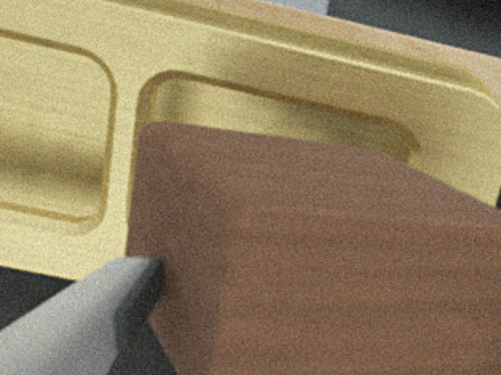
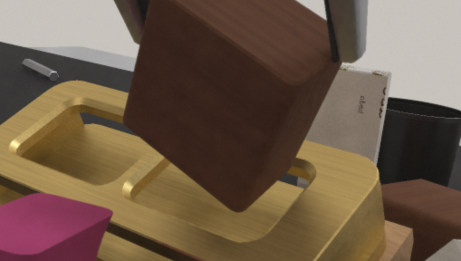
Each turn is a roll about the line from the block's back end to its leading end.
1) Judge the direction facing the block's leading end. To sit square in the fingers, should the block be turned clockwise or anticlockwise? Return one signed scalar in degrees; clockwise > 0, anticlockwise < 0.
+10
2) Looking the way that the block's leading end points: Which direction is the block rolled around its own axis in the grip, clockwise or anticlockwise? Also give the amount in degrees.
10 degrees clockwise
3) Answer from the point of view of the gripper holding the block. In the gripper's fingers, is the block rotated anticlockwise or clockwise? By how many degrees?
10 degrees clockwise
